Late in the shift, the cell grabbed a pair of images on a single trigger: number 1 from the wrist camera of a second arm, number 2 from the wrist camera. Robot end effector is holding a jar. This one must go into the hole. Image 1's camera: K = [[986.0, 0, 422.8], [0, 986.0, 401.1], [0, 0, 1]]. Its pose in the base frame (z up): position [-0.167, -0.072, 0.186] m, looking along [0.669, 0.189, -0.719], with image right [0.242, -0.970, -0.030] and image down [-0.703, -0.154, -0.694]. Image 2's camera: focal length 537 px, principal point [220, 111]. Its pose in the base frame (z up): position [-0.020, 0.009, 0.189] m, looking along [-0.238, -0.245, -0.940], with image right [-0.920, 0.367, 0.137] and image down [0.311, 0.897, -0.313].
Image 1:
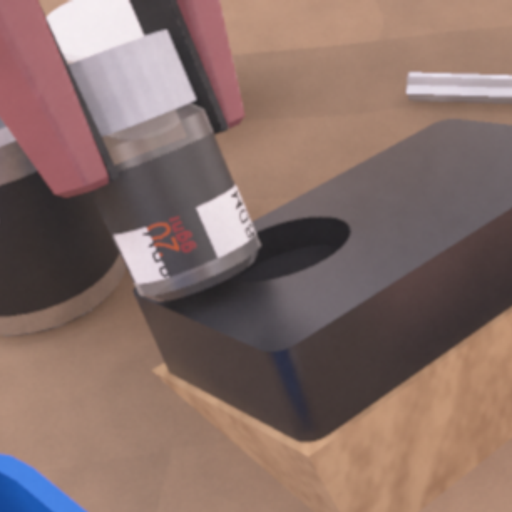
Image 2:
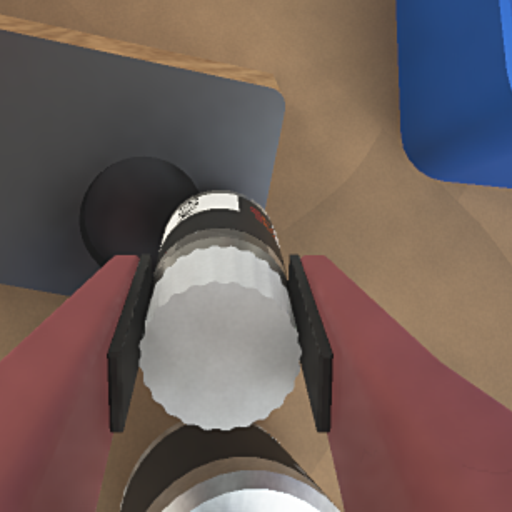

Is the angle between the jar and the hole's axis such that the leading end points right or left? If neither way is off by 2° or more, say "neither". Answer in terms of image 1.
Right

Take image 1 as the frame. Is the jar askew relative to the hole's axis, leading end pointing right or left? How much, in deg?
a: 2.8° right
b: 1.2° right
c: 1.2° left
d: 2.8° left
a

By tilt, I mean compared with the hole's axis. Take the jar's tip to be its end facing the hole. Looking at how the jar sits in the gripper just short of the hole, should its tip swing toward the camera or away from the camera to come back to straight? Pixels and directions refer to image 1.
Its tip should swing 11.3° away from the camera.

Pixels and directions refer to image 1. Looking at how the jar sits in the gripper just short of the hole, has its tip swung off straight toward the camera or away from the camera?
Its tip has swung 11.3° toward the camera.

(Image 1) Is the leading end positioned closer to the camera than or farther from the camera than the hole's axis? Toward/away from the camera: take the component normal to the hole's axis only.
Closer

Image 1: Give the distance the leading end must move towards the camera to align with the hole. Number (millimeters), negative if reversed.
-6.6
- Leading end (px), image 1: [204, 277]
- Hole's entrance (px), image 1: [284, 247]
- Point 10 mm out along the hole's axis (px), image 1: [267, 200]
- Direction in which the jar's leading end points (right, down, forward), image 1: [0.33, 0.87, 0.37]
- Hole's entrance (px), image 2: [142, 218]
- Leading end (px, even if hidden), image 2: [220, 240]
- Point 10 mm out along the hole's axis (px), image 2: [139, 227]
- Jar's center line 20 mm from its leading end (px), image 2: [220, 284]
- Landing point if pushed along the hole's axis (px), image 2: [219, 238]
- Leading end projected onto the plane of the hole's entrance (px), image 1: [208, 287]

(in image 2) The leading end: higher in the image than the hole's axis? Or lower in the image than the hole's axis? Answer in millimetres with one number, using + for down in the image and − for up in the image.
4.5

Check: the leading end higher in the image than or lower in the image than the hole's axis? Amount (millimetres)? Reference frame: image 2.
4.5 mm lower
